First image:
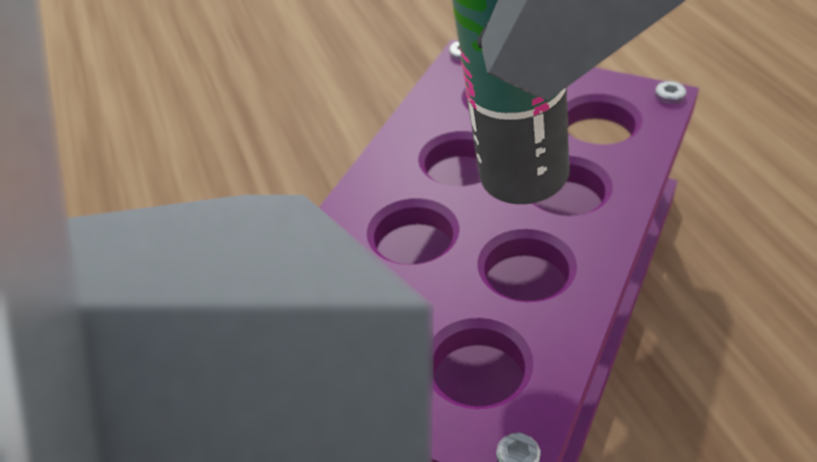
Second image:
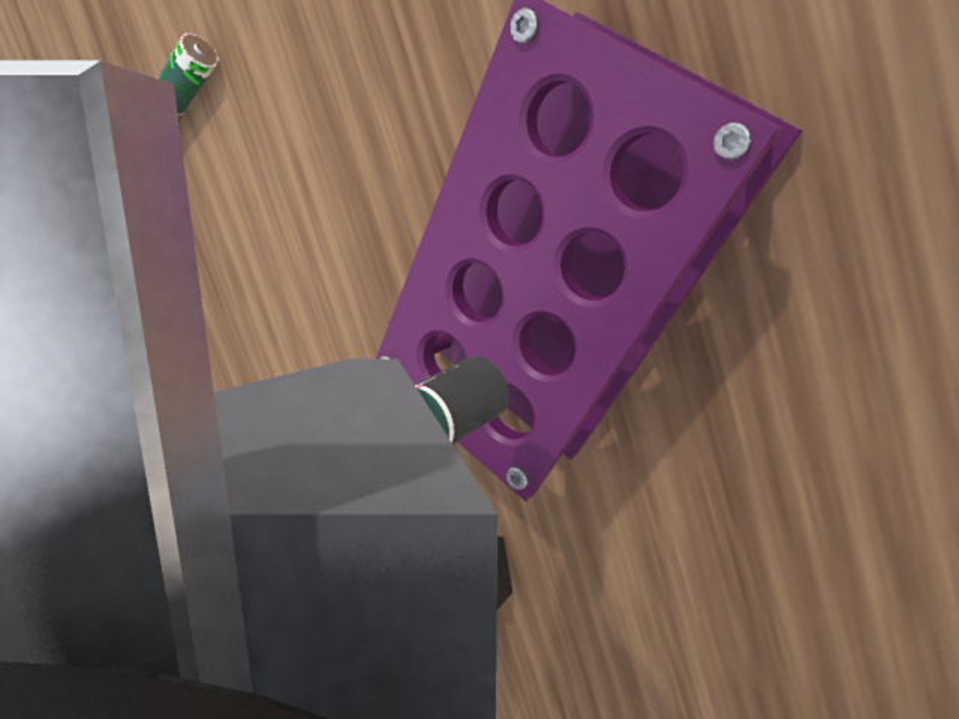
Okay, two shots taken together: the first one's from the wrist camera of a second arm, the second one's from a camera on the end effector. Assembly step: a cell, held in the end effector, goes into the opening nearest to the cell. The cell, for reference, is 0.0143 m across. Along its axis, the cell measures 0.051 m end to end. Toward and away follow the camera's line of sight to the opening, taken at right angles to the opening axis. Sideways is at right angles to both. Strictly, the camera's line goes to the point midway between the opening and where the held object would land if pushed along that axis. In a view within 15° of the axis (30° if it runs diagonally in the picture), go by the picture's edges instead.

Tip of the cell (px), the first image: (524, 173)
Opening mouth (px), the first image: (526, 264)
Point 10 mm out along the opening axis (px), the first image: (528, 226)
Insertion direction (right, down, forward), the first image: [0.08, 0.70, 0.71]
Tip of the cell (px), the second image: (484, 386)
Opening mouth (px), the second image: (544, 346)
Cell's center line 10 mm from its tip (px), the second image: (454, 403)
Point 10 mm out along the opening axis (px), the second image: (524, 357)
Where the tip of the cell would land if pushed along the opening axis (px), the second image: (538, 355)
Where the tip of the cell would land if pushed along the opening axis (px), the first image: (519, 274)
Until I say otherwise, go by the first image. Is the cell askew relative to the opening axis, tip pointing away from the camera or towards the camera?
Away
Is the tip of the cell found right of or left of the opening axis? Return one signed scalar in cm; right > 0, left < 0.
-0.12
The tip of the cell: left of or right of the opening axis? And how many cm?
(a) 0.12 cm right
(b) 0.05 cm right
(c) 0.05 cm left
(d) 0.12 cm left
d
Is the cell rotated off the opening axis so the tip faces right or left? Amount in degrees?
Right, 5.4°
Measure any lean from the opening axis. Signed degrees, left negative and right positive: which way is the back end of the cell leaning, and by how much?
-5.4°
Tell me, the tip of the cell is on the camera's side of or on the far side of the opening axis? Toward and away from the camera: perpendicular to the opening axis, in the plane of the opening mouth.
Camera's side
